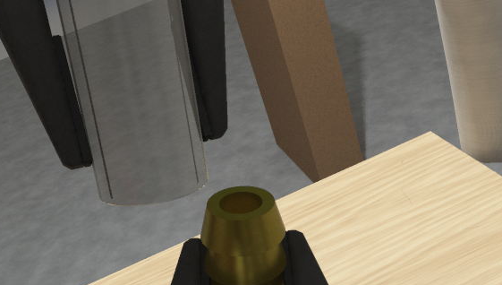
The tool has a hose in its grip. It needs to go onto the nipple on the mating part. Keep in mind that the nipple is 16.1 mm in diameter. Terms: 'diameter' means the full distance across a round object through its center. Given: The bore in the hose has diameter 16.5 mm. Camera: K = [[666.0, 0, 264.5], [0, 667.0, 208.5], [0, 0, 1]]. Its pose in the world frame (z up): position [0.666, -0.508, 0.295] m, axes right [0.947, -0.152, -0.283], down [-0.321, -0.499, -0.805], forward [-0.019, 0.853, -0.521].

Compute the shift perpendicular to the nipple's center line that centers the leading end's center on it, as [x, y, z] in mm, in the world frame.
[14.9, -5.7, -3.6]

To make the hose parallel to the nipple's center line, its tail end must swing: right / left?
Right

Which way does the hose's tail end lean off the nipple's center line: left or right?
Left

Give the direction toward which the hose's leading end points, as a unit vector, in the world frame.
[-0.19, -0.19, -0.96]

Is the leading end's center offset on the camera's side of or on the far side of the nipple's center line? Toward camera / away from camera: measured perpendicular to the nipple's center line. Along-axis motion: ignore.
Far side

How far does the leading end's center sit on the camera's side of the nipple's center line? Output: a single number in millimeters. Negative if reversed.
-6

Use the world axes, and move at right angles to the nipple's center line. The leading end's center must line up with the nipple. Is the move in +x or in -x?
+x

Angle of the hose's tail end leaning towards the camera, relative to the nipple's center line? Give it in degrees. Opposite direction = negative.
-11

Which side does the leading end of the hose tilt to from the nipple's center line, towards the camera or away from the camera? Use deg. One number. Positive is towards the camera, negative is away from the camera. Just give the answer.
11

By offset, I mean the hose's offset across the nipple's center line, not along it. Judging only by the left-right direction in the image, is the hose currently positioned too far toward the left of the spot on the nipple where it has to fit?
Yes

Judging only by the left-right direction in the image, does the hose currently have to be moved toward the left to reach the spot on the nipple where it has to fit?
No

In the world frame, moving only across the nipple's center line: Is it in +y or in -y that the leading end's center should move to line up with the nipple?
-y
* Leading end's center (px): [154, 187]
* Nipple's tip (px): [240, 202]
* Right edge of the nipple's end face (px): [274, 198]
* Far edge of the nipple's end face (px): [236, 186]
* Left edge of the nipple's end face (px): [206, 206]
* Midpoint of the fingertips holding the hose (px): [149, 151]
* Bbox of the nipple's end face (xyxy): [206, 185, 274, 220]
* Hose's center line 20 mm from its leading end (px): [134, 80]
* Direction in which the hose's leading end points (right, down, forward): [0.12, 0.93, 0.34]
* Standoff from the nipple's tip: 2 mm
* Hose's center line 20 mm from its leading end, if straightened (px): [138, 84]
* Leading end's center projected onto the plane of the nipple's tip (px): [156, 197]
